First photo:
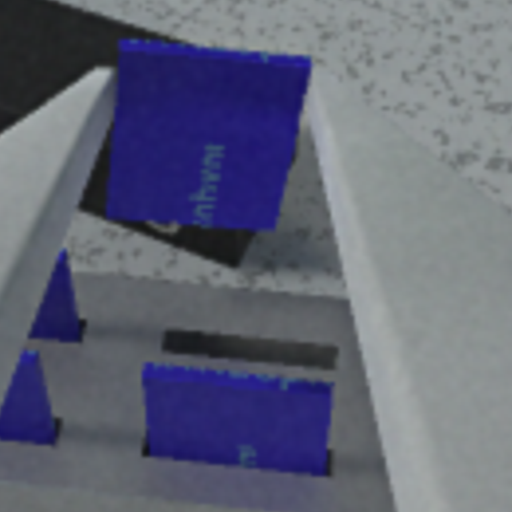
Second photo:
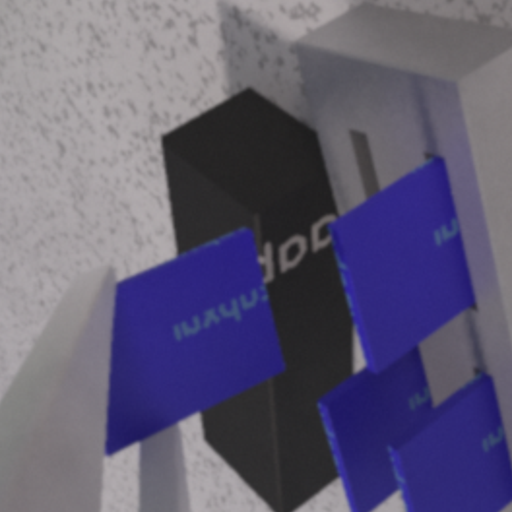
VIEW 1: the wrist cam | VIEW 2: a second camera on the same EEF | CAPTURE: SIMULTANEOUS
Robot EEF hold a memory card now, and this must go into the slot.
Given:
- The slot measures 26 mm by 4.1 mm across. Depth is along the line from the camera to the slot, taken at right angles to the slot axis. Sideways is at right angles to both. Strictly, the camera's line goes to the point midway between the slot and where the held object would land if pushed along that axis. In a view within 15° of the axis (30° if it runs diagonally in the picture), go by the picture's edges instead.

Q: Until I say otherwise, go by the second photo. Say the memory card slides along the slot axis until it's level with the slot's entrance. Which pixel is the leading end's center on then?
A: (353, 240)
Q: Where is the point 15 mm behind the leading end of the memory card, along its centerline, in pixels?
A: (183, 337)
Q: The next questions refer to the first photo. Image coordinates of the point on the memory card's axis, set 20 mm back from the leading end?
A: (206, 120)
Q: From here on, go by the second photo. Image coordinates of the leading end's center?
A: (265, 299)
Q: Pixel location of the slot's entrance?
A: (375, 204)
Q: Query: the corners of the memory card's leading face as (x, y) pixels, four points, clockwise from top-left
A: (245, 226), (252, 229), (285, 369), (278, 365)
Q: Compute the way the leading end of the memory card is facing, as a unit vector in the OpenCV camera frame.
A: [0.86, -0.32, 0.39]
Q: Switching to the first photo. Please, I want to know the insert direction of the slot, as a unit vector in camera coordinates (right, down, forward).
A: [0.00, 0.75, 0.66]
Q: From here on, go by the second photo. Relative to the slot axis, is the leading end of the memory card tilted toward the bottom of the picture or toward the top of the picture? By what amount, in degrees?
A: 8 degrees down
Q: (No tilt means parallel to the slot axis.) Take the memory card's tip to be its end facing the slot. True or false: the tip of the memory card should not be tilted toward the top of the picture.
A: False
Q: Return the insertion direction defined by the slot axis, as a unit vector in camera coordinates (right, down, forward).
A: [0.80, -0.45, 0.40]
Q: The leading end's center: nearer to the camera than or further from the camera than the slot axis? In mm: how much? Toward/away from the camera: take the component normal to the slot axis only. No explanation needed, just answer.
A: 12 mm further
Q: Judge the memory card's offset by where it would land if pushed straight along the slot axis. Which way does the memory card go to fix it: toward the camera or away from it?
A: Toward the camera, 12 mm.
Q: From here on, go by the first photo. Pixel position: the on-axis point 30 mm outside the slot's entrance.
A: (251, 223)
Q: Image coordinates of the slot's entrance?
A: (249, 349)
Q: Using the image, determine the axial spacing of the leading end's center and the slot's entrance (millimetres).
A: 19
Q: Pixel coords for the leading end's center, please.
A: (191, 219)
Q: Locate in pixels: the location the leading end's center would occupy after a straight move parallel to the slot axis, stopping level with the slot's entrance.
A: (194, 294)
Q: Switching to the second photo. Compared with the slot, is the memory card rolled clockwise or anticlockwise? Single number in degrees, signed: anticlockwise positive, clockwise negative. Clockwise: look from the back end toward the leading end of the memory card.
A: 7
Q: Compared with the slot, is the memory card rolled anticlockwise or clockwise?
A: Anticlockwise
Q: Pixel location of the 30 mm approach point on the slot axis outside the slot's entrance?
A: (223, 303)
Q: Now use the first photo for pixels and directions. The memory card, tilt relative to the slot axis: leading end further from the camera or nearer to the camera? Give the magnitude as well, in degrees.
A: 3 degrees nearer
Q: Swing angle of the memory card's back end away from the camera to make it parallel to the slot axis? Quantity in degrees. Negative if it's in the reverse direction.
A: -3
